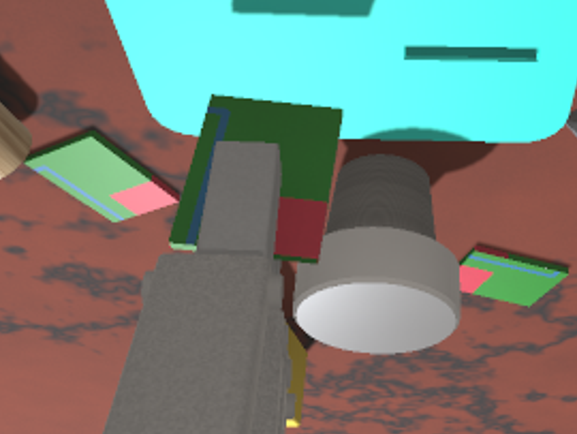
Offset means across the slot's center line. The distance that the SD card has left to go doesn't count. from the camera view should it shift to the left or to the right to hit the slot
to the right
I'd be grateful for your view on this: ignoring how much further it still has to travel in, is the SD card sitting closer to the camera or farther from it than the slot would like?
farther
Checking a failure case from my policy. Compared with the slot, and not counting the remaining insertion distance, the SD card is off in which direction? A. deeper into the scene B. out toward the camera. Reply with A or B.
A
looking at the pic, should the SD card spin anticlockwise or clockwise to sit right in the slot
anticlockwise
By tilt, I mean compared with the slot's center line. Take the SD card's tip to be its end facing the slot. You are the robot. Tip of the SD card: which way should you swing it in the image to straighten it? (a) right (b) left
b
